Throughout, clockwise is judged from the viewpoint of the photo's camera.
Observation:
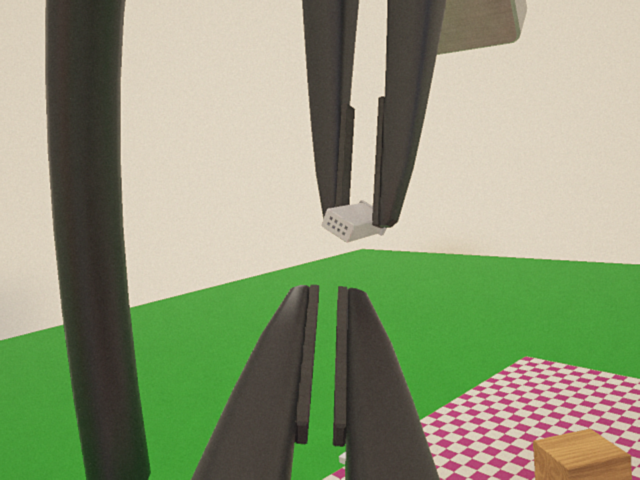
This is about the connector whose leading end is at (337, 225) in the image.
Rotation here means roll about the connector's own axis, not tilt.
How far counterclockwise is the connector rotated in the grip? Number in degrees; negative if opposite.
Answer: -32

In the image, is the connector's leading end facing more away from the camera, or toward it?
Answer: Toward
